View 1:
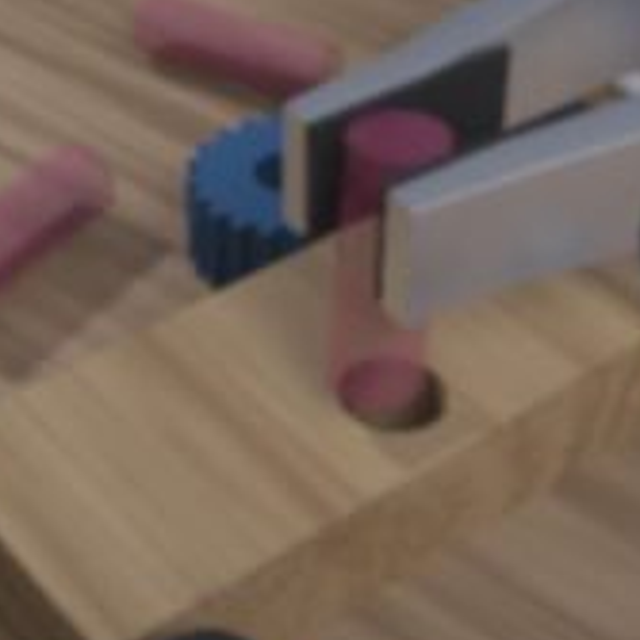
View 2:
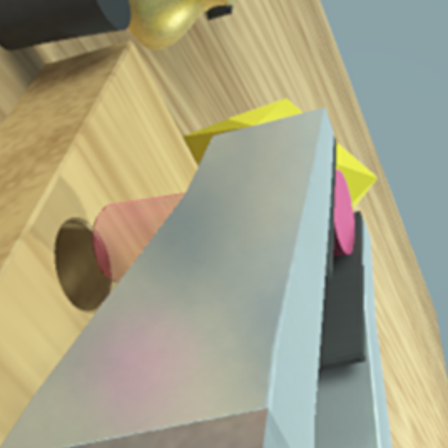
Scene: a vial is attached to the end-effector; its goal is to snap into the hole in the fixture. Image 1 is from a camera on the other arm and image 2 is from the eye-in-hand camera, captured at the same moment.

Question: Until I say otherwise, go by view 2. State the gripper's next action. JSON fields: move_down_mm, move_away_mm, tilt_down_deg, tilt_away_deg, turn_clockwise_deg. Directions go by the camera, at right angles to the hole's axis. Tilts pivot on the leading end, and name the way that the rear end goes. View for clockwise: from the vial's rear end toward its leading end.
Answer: {"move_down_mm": 2.5, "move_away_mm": -3.5, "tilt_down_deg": -5, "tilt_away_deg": 3, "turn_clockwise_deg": 0}
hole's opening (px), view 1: (394, 392)
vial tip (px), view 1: (373, 384)
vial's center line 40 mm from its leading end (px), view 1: (398, 158)
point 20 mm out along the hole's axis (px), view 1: (399, 294)
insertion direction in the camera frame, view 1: [0.01, 0.78, 0.63]
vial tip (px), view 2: (113, 243)
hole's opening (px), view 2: (84, 265)
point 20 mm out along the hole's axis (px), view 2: (189, 240)
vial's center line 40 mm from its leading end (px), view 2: (323, 214)
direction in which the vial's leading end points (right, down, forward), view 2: [-0.97, 0.14, 0.20]
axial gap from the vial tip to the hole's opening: 4 mm
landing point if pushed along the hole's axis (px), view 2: (91, 248)
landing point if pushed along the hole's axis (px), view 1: (372, 404)

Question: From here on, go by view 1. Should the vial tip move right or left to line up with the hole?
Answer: right
